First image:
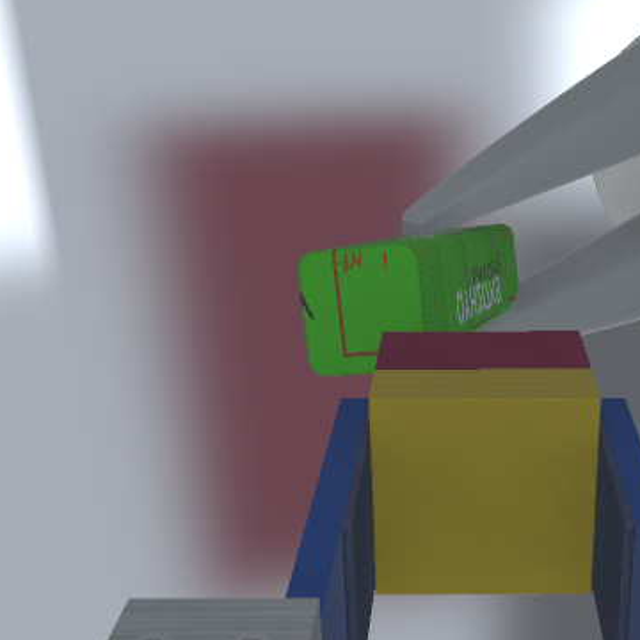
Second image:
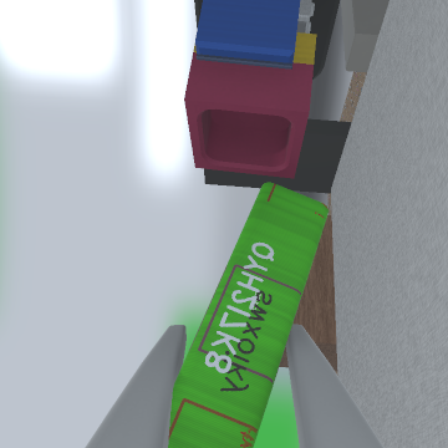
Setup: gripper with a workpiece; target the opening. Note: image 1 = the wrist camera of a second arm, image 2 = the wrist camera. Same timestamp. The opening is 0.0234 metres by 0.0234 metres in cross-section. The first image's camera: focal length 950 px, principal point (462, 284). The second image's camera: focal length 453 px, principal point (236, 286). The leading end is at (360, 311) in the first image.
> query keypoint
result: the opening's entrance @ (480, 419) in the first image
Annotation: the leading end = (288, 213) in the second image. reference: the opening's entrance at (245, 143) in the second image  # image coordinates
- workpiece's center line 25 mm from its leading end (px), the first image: (406, 294)
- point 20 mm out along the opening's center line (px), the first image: (478, 368)
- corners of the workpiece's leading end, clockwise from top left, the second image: (266, 180), (329, 205), (307, 243), (252, 220)
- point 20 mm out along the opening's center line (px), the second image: (236, 209)
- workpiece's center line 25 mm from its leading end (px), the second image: (263, 277)
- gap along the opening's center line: 9.7 mm
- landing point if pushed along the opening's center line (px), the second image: (291, 185)
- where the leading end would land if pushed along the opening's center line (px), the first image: (353, 333)
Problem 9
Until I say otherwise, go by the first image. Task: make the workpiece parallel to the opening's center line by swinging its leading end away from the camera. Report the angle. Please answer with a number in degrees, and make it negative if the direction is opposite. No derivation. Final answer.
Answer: 11.2
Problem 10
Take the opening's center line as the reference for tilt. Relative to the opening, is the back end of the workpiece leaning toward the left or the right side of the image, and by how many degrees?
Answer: Toward the right side, 15.7 degrees
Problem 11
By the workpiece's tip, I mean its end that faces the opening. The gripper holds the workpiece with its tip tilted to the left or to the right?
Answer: The tip is tilted to the left.
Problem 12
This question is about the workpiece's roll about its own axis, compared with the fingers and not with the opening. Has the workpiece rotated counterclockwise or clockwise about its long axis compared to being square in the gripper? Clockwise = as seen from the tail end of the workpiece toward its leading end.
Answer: clockwise
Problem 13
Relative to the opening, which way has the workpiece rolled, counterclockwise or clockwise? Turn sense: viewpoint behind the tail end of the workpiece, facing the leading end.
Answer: clockwise
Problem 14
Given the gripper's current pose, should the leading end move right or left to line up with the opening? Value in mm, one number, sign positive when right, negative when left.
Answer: 21.0
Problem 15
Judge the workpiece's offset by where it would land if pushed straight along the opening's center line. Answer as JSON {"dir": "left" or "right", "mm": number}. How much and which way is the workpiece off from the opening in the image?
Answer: {"dir": "left", "mm": 21.0}
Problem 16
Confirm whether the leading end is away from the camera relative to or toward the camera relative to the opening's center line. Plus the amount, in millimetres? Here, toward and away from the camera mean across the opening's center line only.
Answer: 12.6 mm toward
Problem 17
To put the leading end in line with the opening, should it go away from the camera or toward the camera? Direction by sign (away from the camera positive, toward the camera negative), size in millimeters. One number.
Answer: 12.6
